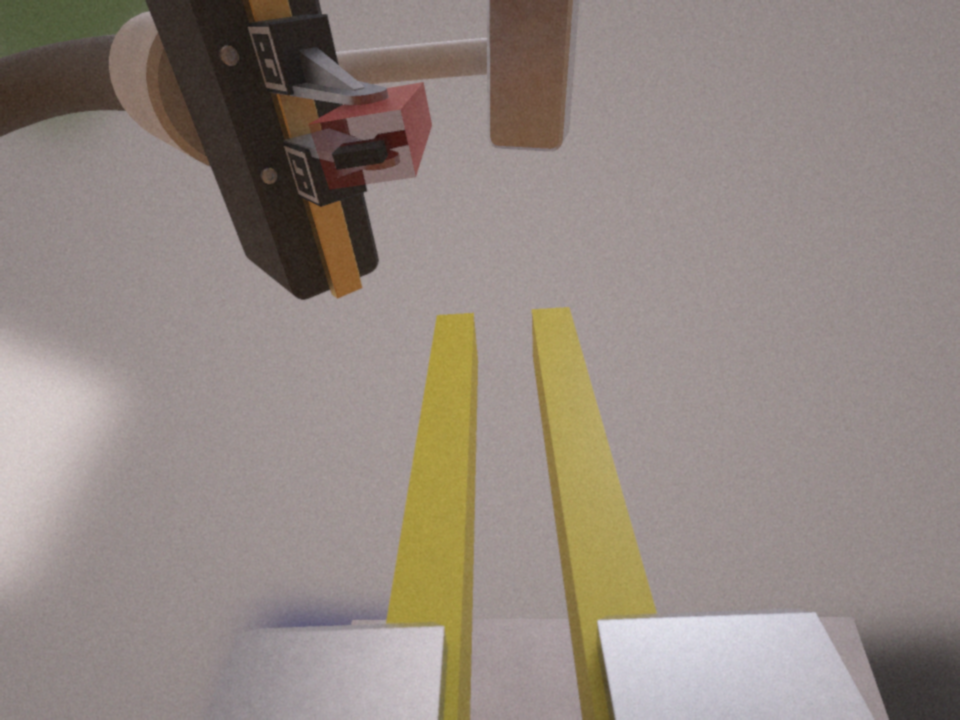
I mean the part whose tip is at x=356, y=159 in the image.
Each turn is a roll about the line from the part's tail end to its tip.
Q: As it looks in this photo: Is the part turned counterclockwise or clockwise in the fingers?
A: counterclockwise

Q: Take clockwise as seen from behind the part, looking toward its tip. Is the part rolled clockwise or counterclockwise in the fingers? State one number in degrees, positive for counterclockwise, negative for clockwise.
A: -3

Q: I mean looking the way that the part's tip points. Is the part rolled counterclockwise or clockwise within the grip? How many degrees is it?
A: 3° clockwise

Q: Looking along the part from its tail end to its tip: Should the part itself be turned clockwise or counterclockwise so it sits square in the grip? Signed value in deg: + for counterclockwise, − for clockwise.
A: 3
